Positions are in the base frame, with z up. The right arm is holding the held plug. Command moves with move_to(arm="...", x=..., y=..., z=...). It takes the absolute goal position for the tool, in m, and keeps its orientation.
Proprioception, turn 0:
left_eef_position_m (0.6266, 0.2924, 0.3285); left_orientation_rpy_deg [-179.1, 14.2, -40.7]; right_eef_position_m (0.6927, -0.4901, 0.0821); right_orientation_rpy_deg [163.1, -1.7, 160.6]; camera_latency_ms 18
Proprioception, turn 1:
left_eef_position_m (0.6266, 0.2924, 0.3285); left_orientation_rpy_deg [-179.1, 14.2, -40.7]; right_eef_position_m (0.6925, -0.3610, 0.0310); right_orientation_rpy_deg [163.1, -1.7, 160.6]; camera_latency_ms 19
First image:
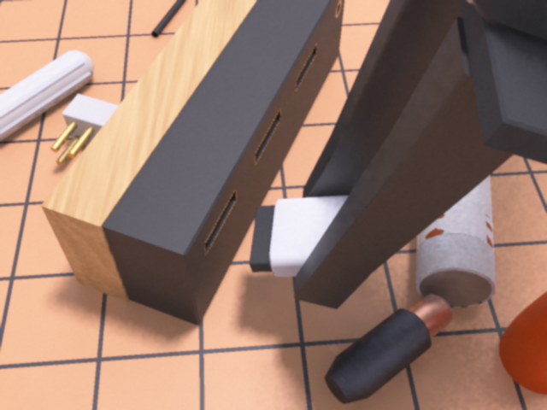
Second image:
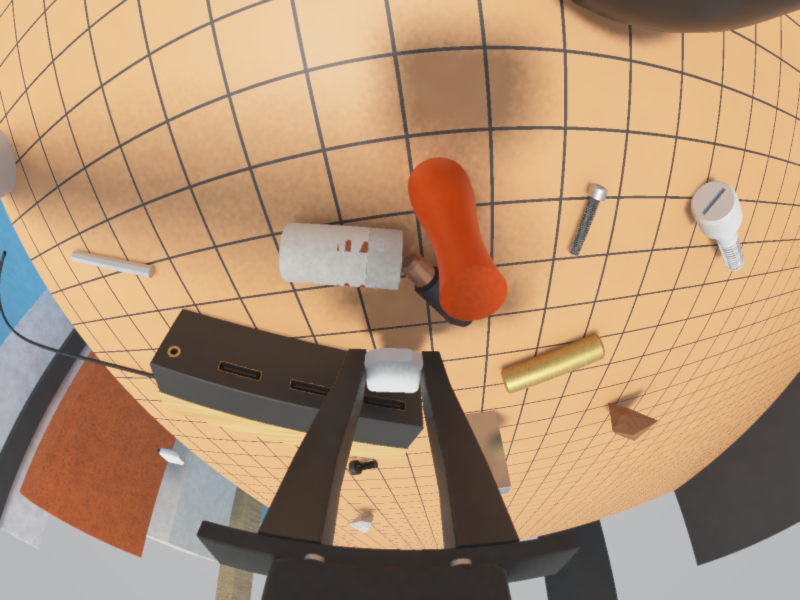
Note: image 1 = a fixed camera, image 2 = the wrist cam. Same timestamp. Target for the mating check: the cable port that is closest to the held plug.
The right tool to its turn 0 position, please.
move_to(arm="right", x=0.6927, y=-0.4901, z=0.0821)
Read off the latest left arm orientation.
[-179.1, 14.2, -40.7]
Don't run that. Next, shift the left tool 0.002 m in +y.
move_to(arm="left", x=0.6266, y=0.2944, z=0.3285)
